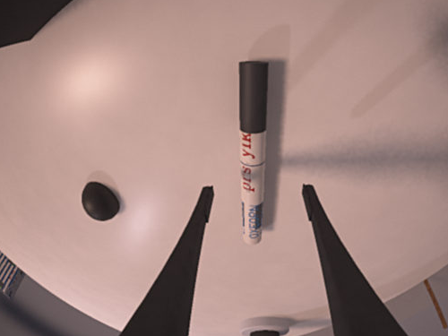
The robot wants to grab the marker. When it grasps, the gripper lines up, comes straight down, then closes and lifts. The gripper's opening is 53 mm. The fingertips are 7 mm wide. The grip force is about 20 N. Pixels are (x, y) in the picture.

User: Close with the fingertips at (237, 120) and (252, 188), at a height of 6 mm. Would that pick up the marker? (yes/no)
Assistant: no
